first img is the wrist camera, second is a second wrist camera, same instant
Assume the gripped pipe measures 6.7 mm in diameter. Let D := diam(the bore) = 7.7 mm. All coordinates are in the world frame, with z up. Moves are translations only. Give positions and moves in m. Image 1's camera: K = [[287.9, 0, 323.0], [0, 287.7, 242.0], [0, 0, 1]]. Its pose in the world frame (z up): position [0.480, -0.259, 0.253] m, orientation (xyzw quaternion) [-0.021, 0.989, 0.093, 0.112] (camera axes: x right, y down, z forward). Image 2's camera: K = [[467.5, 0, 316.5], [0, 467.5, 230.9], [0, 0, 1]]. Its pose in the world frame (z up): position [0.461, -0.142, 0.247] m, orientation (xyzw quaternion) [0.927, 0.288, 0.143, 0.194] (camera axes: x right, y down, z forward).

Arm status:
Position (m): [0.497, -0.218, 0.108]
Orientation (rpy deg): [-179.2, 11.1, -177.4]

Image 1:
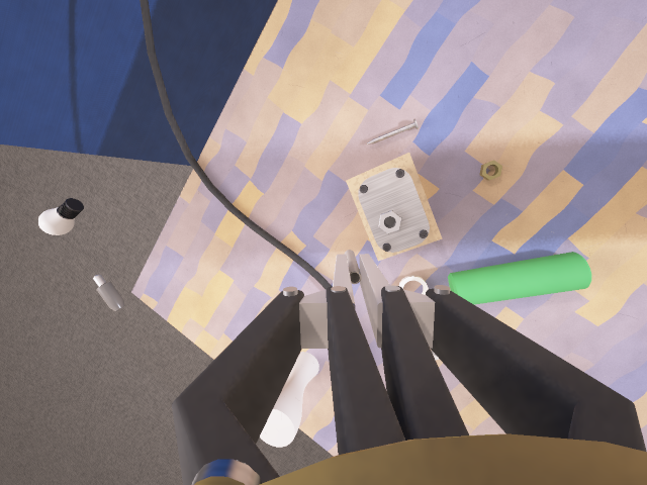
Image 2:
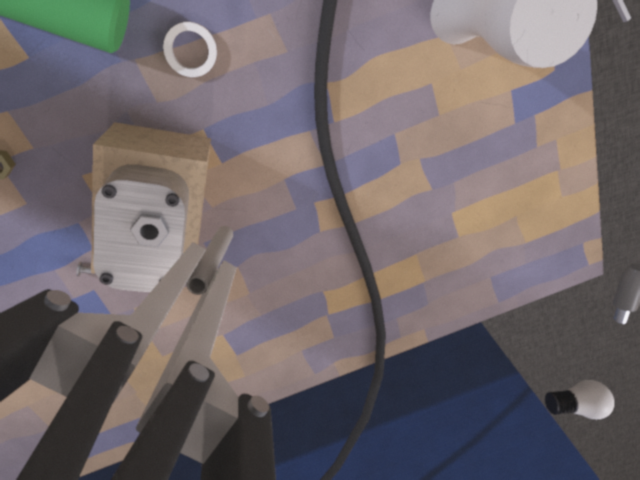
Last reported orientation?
[-179.2, 11.1, -177.4]
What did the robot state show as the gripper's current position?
[0.497, -0.218, 0.108]
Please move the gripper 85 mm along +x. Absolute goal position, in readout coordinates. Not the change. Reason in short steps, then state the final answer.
Now at [0.497, -0.218, 0.108]
Move by [0.085, 0.000, 0.000]
x: 0.497 + 0.085 = 0.582
y: -0.218 + 0.000 = -0.218
z: 0.108 + 0.000 = 0.108
=> [0.582, -0.218, 0.108]
